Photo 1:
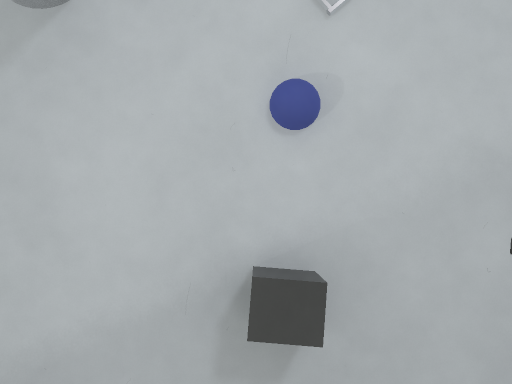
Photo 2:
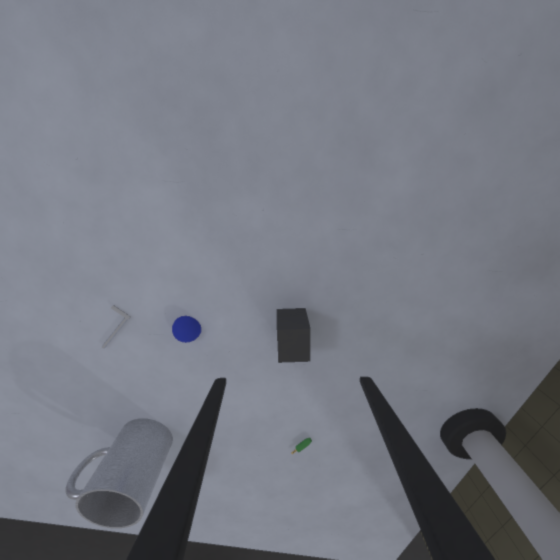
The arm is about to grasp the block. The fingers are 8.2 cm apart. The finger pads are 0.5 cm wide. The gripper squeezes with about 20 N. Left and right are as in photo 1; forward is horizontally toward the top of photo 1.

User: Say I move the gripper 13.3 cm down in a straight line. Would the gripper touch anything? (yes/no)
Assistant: no
